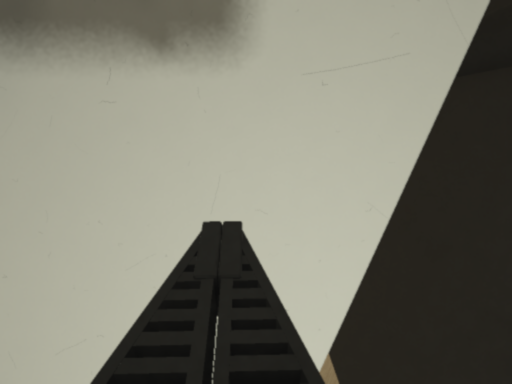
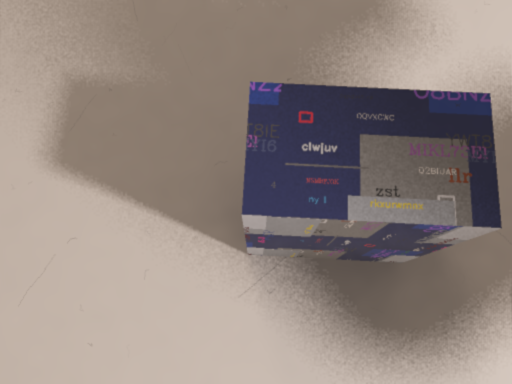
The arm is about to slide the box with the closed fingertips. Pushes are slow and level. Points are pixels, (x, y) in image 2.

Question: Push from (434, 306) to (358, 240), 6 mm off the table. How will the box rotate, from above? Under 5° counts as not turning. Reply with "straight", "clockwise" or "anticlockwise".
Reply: anticlockwise
